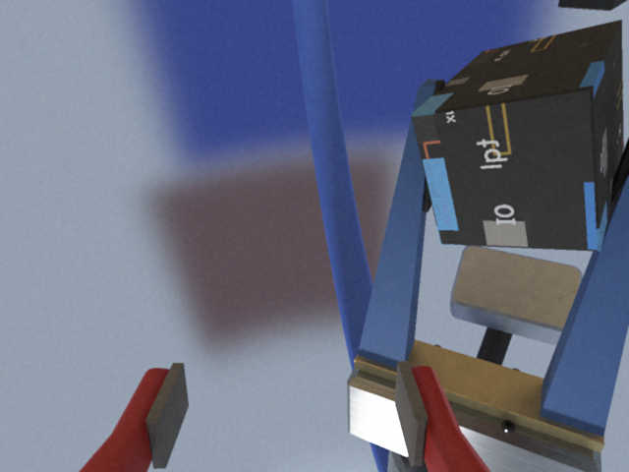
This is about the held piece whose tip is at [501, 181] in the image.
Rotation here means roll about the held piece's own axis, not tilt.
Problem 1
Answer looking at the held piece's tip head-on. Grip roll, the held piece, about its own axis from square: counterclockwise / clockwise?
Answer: Counterclockwise
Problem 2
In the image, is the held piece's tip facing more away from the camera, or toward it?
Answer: Toward
